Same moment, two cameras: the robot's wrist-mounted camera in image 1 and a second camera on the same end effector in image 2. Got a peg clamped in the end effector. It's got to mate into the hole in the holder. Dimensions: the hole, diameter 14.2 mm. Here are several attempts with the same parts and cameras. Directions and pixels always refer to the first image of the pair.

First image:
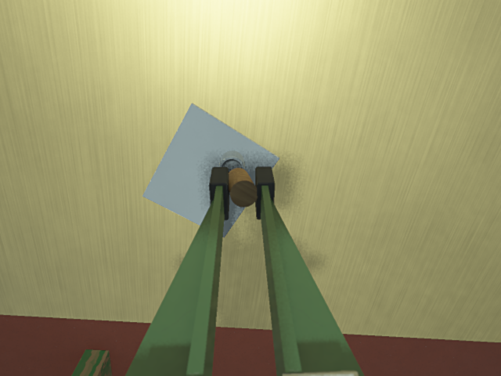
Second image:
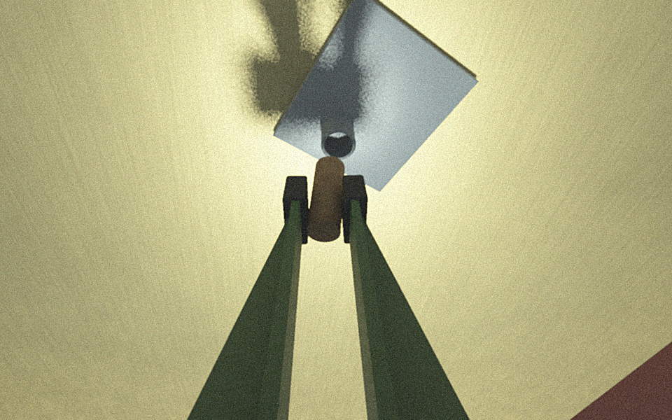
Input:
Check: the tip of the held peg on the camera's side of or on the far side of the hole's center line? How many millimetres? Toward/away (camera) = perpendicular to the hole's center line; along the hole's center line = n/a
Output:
Camera's side, 0.7 mm

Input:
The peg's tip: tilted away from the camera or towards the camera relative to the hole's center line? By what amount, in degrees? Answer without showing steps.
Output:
Away, 10°

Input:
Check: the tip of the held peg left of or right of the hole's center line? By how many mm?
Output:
Right, 4.5 mm

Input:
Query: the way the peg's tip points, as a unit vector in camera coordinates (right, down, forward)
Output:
[-0.12, -0.25, 0.96]

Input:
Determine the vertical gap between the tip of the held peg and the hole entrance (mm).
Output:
19.1 mm

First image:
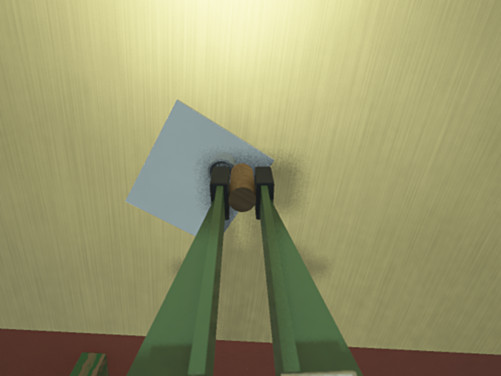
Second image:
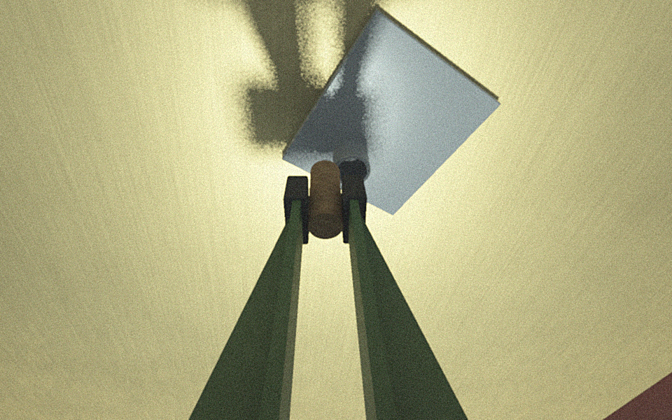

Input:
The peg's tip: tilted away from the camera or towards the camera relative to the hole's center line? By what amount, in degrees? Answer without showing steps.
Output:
0°

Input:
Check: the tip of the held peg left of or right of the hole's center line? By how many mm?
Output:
Right, 12.7 mm

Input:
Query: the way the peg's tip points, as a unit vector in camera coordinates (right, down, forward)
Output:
[-0.03, -0.41, 0.91]

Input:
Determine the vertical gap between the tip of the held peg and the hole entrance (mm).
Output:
1.6 mm
